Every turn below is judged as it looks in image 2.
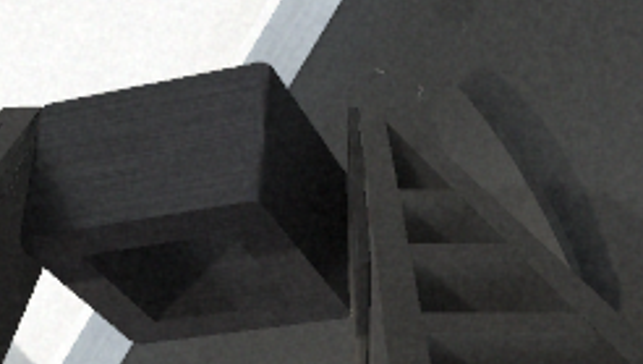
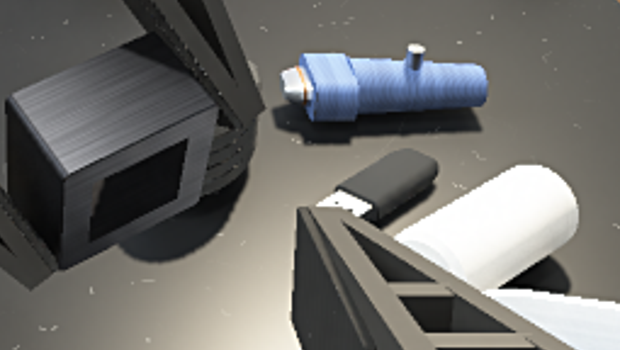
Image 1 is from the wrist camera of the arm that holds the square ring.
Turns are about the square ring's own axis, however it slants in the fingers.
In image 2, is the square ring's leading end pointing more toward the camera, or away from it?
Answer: Toward
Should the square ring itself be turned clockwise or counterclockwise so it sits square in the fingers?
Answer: Counterclockwise
